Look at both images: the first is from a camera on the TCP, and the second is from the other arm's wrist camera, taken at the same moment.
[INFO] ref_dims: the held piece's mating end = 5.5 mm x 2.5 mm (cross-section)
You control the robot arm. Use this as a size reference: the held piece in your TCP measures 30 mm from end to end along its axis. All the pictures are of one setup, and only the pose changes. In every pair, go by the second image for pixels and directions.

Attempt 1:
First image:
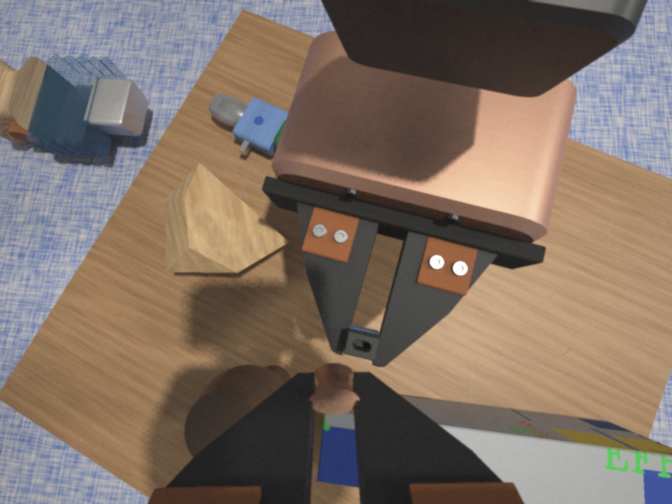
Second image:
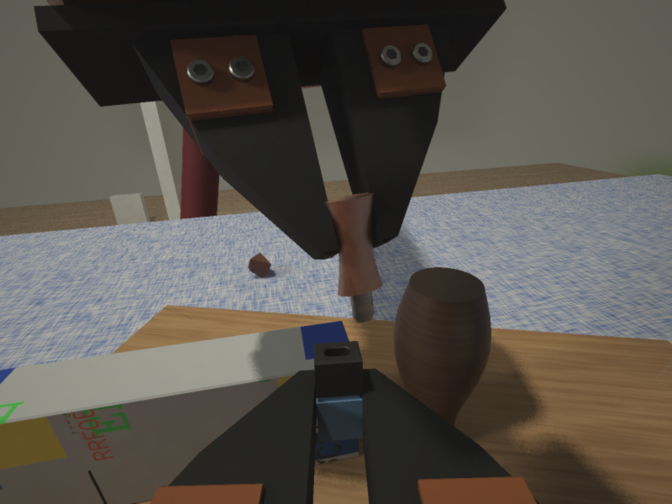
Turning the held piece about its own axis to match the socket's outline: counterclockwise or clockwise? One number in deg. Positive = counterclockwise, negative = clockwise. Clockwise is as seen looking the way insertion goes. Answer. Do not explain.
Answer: -13
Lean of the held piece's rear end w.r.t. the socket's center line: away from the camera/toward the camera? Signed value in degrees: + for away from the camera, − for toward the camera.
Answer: 1
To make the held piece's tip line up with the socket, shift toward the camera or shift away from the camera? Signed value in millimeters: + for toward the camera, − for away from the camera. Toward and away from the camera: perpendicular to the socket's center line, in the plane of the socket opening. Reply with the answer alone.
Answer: 8
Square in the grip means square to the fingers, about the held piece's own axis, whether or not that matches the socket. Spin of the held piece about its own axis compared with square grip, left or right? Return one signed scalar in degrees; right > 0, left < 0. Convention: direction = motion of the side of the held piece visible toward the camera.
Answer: 0
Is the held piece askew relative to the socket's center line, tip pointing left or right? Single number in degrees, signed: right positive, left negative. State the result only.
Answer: 6
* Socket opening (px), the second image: (337, 351)
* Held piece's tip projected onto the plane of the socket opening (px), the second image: (364, 330)
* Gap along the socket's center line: 3 mm

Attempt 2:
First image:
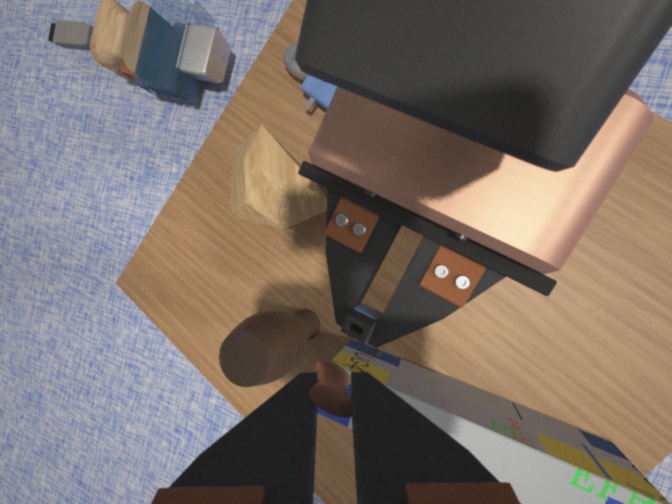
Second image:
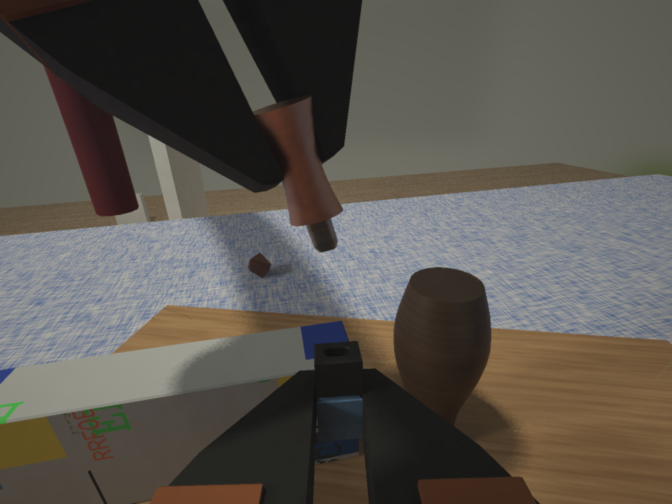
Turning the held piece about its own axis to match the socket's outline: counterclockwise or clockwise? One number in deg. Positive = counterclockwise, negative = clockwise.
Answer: 2
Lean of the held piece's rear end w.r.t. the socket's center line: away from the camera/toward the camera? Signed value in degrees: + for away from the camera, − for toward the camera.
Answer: -16
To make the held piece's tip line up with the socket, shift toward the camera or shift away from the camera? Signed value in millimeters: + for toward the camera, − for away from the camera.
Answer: 5
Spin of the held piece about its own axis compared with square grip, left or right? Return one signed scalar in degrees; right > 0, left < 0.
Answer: -27
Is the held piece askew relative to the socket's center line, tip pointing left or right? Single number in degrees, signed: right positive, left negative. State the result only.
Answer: 14
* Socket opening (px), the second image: (337, 351)
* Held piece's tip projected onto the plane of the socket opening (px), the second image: (330, 337)
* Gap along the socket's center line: 23 mm

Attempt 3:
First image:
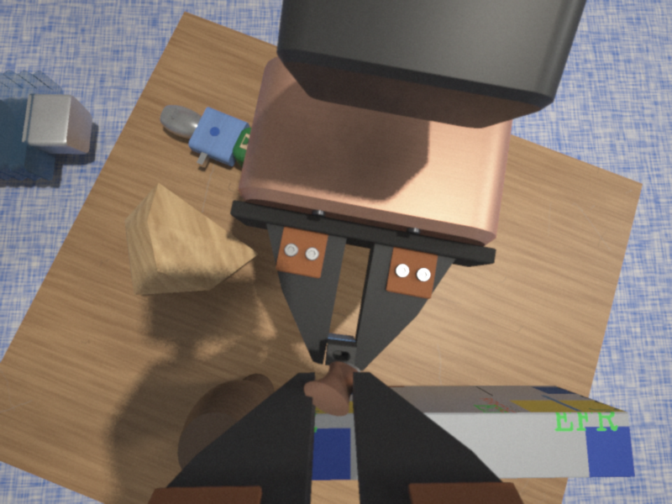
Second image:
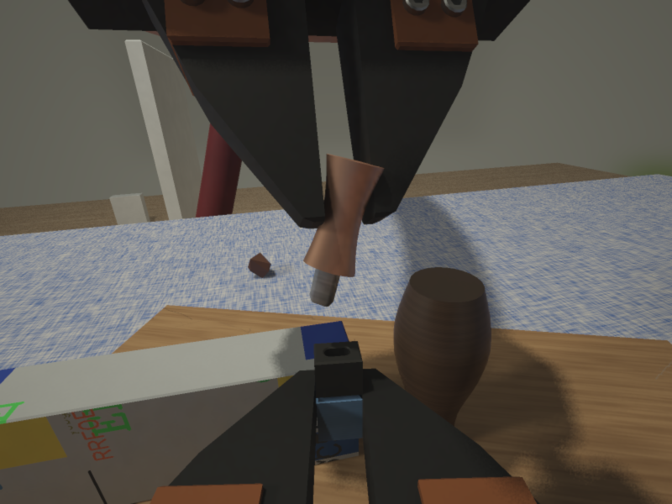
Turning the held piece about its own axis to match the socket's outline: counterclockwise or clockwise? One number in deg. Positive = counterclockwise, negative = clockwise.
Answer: 19
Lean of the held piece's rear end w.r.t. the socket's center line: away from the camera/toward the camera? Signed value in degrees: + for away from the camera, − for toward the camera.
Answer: 0
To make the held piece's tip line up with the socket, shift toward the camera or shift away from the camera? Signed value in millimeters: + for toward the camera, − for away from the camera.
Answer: 0
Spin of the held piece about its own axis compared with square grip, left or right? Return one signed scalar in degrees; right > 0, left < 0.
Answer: -27
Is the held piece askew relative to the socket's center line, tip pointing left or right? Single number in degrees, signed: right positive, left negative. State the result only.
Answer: -15
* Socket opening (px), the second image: (337, 351)
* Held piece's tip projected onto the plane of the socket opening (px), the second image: (322, 350)
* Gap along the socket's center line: 12 mm

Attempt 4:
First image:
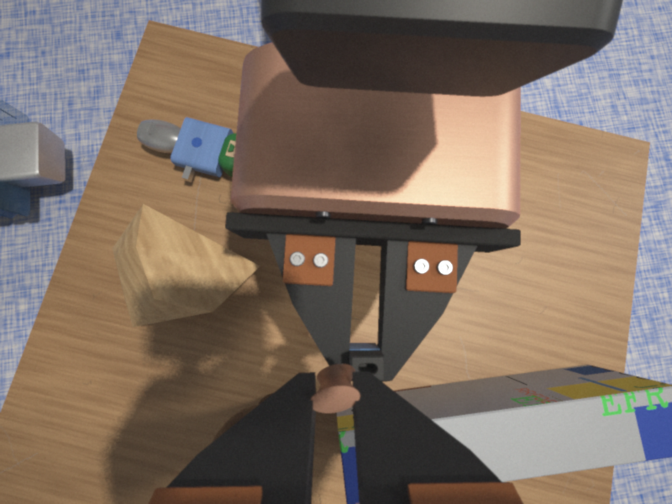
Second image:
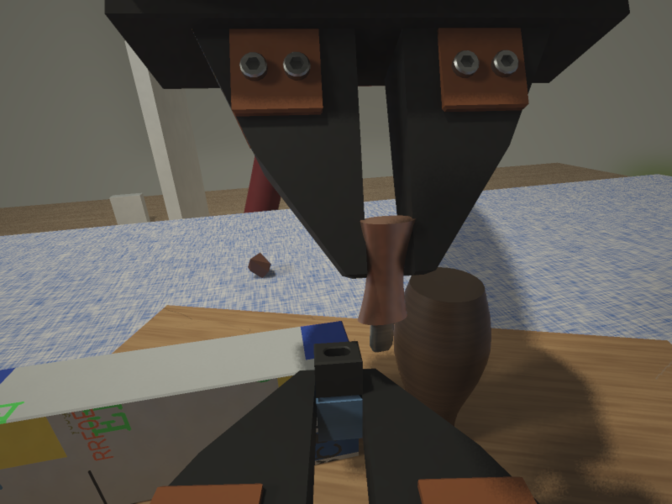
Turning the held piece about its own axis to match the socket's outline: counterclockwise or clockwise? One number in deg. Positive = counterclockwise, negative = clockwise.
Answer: -10
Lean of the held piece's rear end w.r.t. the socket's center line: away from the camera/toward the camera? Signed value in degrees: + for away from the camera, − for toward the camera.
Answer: -2
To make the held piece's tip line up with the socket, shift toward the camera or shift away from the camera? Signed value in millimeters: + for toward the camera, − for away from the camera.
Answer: 1
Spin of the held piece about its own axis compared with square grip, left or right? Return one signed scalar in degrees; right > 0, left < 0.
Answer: 10
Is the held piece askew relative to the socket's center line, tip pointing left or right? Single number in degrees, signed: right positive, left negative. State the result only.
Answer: -1
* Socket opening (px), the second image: (337, 351)
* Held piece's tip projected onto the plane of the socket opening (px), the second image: (380, 349)
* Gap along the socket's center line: 0 mm

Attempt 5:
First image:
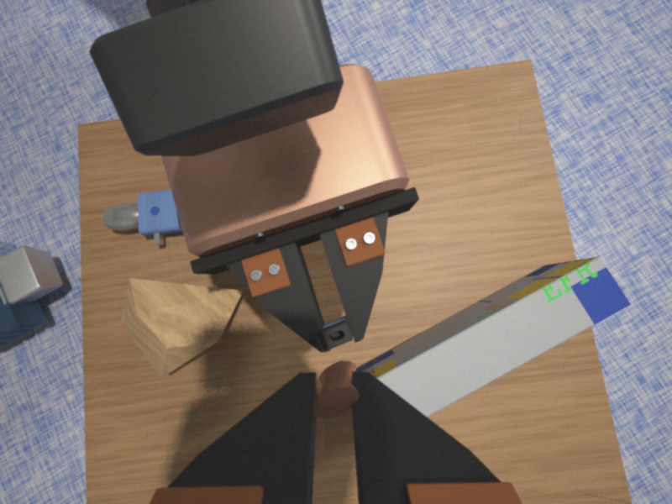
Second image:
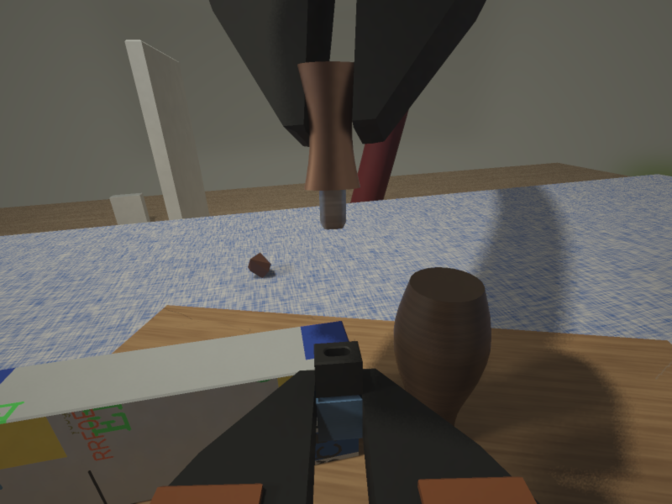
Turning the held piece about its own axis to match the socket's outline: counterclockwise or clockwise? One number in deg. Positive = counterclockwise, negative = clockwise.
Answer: -1
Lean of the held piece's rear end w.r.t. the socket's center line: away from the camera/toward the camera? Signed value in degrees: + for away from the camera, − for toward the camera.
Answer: 0
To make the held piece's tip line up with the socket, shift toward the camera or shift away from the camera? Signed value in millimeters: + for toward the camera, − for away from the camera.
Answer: 4
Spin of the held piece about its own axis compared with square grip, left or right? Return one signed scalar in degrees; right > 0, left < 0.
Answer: 22
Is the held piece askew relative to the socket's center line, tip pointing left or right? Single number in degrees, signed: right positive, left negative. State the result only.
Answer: 0
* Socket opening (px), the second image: (337, 351)
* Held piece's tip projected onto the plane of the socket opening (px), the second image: (336, 341)
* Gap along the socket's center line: 28 mm

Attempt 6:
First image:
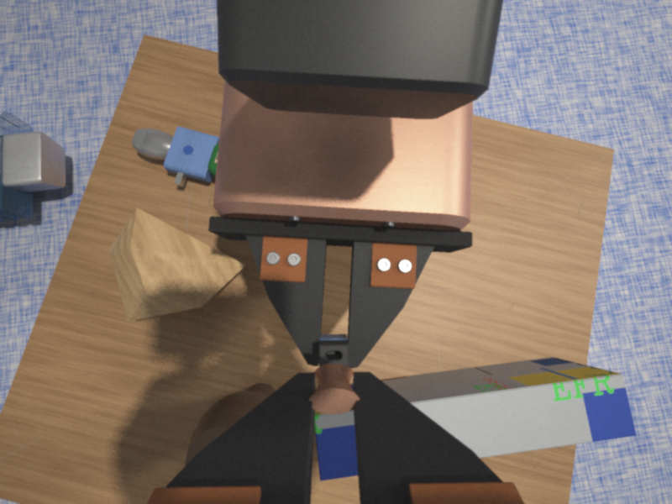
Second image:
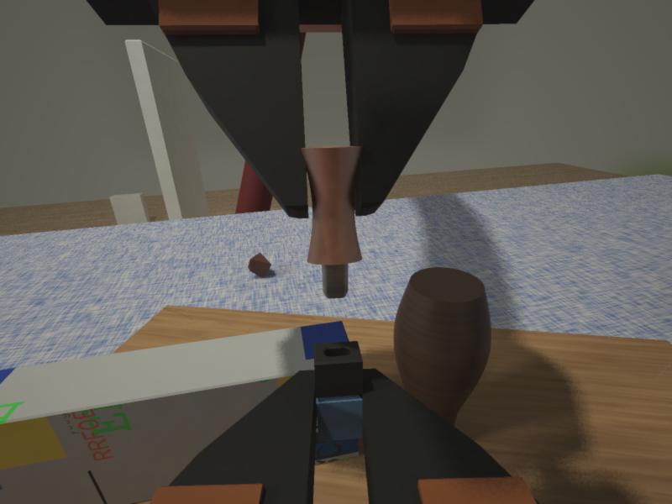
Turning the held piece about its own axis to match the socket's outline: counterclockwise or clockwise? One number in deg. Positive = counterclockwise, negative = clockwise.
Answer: 0
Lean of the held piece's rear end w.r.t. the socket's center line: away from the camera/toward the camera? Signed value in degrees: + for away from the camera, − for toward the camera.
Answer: 0
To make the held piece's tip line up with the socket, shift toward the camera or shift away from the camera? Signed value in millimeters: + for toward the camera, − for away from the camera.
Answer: 0
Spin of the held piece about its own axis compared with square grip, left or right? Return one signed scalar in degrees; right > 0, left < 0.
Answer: 0
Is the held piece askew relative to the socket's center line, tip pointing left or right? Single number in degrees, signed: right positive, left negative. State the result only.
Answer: 0
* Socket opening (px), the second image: (337, 351)
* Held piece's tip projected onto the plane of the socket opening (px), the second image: (337, 351)
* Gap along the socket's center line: 14 mm
